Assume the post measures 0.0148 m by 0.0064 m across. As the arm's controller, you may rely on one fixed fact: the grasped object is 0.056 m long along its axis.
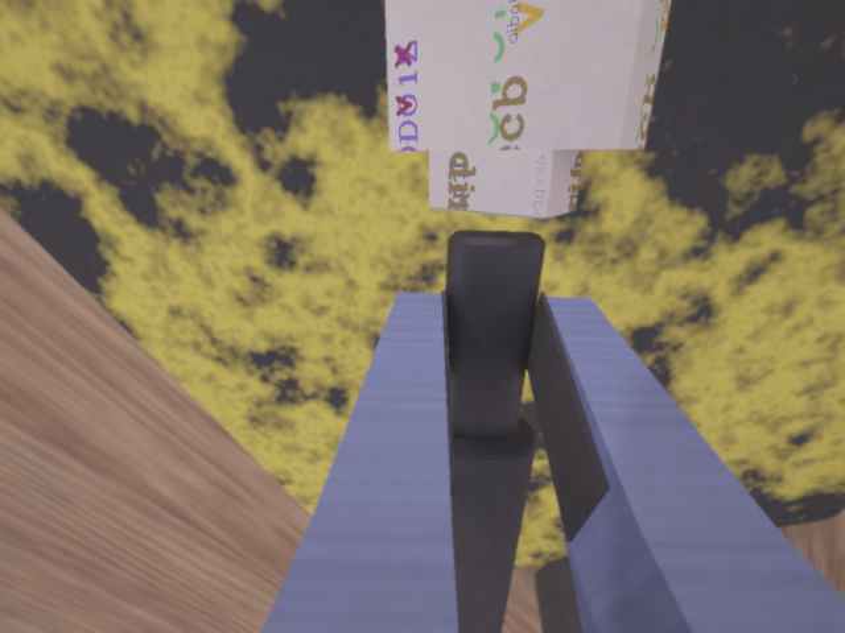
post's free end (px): (497, 234)
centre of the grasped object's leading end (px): (499, 209)
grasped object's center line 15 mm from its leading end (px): (506, 102)
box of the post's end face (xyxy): [454, 230, 540, 238]
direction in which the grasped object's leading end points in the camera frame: [0.00, 0.93, 0.37]
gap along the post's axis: 3.0 mm
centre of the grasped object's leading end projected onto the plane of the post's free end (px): (497, 228)
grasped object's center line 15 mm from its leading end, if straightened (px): (511, 101)

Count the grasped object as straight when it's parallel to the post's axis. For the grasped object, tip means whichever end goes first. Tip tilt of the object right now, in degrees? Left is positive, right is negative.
-2°

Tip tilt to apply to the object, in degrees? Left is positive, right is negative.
+2°

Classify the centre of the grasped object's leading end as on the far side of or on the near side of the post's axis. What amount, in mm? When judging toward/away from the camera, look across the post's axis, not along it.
4.0 mm to the far side

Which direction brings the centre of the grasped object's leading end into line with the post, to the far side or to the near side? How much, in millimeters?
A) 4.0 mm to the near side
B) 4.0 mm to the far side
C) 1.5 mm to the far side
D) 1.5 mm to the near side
A

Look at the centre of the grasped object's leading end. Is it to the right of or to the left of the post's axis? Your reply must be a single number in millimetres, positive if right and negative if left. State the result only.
0.0

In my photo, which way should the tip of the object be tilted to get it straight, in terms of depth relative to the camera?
Away from the camera

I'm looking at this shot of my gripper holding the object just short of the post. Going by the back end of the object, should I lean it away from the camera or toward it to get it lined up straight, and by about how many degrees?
Toward the camera, 3°

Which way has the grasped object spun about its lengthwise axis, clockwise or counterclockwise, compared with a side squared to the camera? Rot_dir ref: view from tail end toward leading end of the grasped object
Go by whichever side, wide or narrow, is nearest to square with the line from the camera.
clockwise

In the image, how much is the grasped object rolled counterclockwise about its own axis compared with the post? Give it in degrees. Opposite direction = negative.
-39
